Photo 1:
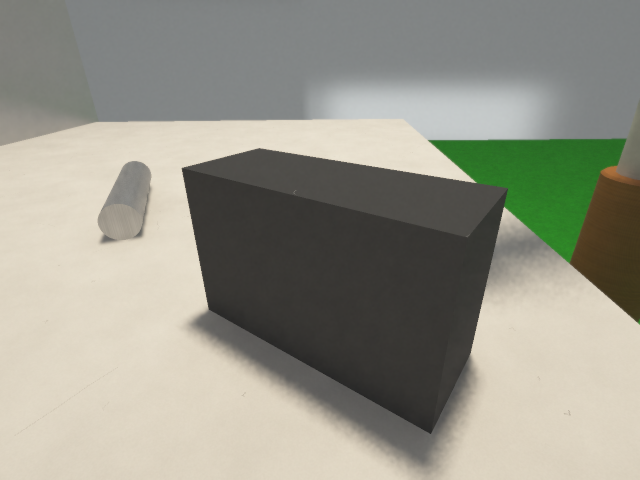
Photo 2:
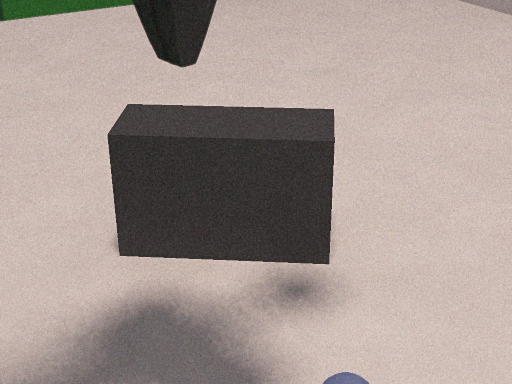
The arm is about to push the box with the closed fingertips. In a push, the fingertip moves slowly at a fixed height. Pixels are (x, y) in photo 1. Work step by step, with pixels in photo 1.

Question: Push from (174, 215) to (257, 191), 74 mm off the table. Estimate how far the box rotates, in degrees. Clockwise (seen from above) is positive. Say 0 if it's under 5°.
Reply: Center of mass: (327, 261)
Looking along the push, its line passes 54 mm left of the center of mass.
Pushing on the left turns it clockwise.
Answer: 26
